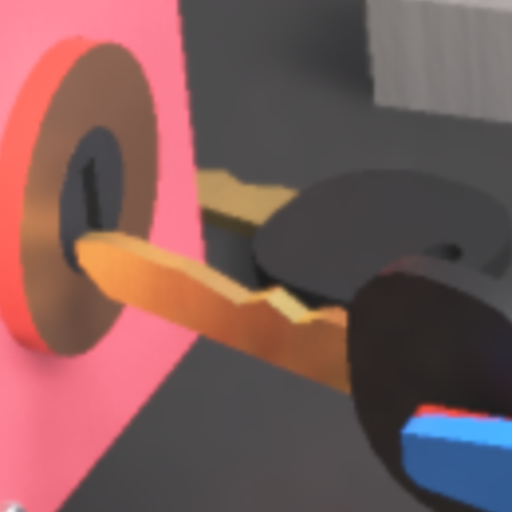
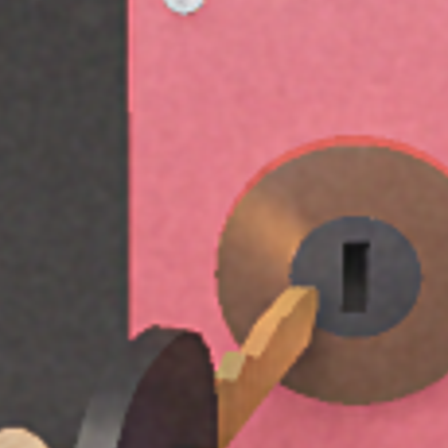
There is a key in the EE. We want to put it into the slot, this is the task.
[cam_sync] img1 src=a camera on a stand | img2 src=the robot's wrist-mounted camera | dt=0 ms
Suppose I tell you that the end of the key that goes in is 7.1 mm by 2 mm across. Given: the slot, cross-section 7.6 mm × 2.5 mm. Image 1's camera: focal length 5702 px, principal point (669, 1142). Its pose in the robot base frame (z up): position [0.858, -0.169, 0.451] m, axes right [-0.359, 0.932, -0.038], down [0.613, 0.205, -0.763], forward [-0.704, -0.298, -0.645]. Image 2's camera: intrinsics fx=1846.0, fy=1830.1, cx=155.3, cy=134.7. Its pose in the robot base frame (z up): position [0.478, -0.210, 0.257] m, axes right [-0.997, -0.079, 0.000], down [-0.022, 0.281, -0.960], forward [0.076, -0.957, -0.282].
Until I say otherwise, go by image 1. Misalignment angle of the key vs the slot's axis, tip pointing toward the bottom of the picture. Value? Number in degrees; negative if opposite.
-9
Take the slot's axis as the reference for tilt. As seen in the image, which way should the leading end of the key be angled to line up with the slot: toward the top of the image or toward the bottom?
bottom
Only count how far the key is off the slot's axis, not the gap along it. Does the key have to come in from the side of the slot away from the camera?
No
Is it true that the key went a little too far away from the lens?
No
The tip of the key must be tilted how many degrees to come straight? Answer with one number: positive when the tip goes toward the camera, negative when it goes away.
+14°
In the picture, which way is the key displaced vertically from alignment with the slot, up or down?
Down
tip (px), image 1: (85, 246)
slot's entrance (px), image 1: (91, 200)
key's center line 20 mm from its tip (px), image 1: (258, 316)
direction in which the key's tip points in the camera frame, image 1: [-0.79, -0.37, 0.48]
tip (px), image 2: (307, 297)
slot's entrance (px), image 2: (355, 277)
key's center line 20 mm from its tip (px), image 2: (243, 374)
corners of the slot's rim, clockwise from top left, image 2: (343, 241), (369, 241), (366, 313), (341, 312)
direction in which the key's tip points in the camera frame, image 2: [0.36, -0.27, 0.89]
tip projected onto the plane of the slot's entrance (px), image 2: (307, 292)
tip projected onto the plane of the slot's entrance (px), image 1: (70, 244)
